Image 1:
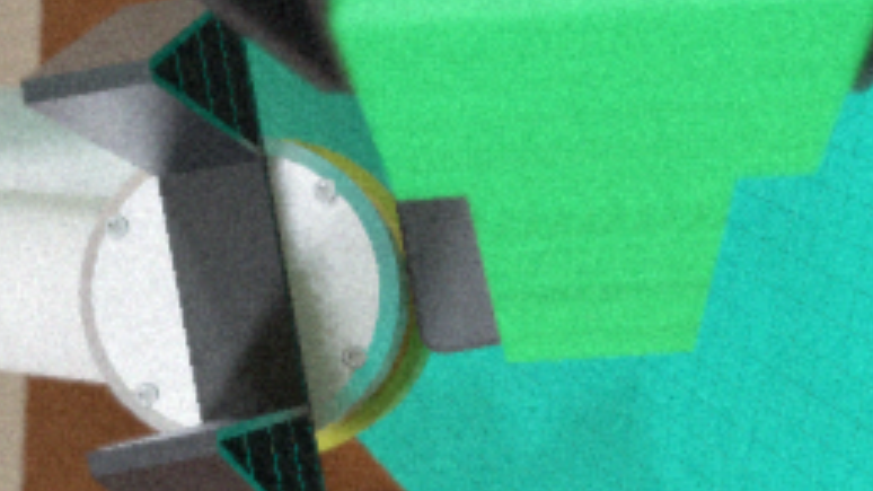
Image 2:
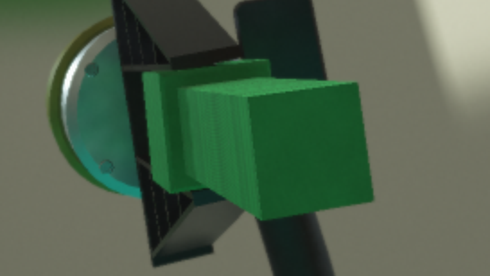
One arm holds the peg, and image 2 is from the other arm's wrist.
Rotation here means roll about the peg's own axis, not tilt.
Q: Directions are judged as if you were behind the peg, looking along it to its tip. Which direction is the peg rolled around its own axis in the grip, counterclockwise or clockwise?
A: Counterclockwise
